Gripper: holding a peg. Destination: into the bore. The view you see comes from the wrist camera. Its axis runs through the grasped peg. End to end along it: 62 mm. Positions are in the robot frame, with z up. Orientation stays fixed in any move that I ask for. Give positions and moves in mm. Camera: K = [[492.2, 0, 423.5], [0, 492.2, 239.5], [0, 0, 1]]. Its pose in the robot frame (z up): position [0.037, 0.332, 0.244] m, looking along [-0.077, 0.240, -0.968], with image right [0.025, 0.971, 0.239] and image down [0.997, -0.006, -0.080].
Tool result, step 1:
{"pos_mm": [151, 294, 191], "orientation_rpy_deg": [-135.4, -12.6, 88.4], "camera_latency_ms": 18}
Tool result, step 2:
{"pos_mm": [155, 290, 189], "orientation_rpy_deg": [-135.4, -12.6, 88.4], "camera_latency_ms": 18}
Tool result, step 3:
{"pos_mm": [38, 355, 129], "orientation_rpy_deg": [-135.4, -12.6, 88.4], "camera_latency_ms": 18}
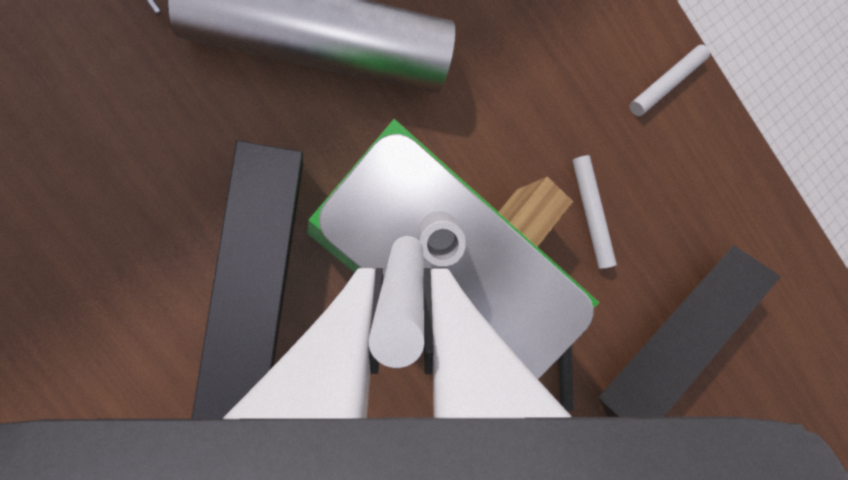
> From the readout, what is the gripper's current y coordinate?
355 mm
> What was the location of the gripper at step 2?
[155, 290, 189]
